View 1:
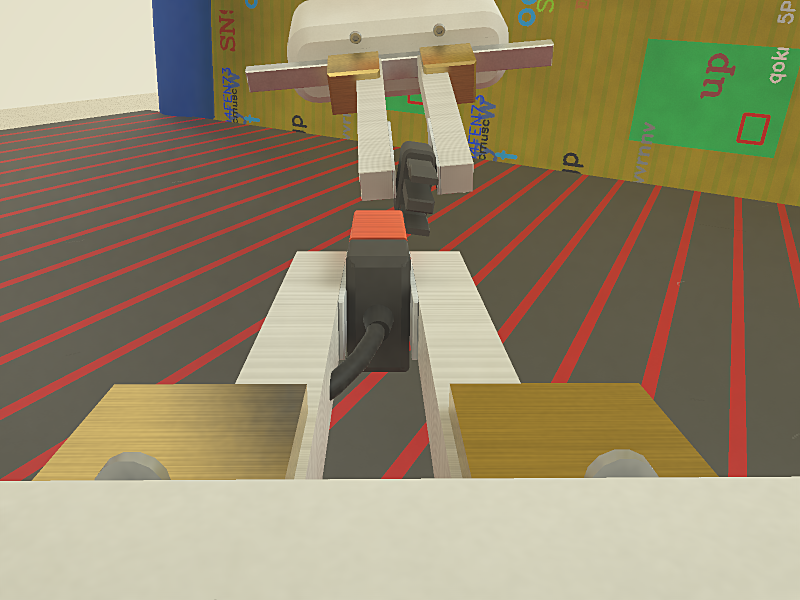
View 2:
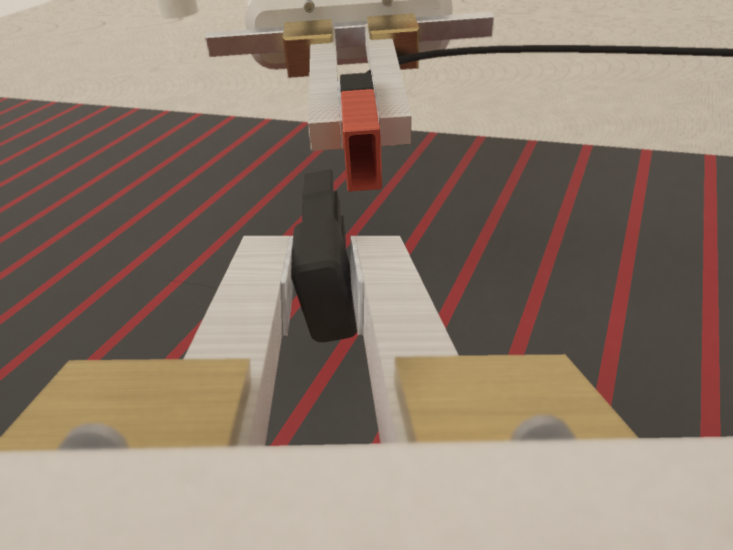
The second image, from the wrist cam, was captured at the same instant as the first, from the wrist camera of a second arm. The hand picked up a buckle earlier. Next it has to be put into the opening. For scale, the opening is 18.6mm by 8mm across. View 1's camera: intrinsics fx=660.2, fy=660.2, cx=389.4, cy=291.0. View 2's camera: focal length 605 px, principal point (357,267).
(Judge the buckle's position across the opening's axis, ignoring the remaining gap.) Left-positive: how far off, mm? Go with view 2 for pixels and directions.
11.6 mm
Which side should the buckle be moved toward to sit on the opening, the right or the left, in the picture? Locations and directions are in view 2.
right
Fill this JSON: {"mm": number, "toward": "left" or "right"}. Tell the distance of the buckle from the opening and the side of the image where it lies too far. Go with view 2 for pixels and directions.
{"mm": 11.6, "toward": "left"}
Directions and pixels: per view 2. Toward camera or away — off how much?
6.2 mm toward the camera.
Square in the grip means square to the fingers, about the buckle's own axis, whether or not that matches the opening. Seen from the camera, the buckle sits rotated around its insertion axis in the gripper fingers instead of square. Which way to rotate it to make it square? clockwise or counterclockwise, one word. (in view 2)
clockwise
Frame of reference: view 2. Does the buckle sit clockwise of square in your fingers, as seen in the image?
No
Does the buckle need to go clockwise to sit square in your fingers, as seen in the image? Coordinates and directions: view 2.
Yes
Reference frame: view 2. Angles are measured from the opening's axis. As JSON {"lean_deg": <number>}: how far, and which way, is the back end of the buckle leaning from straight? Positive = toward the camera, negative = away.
{"lean_deg": 3}
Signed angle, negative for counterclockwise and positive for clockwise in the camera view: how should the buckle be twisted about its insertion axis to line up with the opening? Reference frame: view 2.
8°
